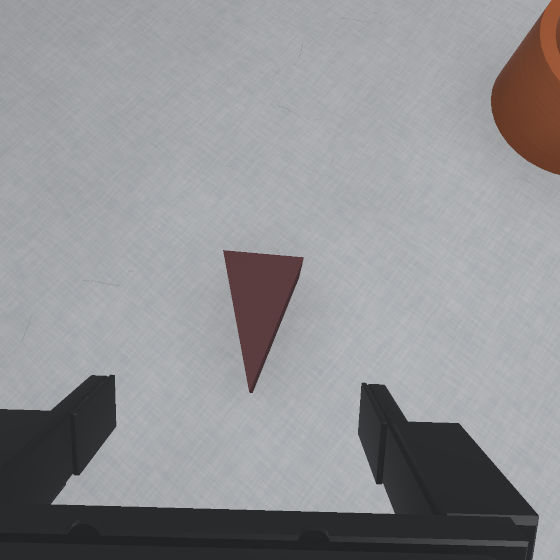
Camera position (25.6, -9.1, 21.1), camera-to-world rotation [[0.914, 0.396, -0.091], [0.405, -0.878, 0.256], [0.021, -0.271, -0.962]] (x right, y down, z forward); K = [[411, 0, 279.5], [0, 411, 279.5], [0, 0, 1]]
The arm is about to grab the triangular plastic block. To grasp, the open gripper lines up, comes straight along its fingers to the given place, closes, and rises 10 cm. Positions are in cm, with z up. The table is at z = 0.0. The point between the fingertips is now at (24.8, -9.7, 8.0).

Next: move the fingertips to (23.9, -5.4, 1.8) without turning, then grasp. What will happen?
It's held firmly, and lifts cleanly.

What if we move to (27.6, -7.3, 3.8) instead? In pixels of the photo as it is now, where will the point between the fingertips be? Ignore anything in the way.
(333, 375)

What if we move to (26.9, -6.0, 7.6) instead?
(346, 324)

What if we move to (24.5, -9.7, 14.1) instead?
(196, 406)

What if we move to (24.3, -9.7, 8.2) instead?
(223, 397)

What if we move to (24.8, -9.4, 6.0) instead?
(246, 395)

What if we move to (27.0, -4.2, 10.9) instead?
(394, 244)
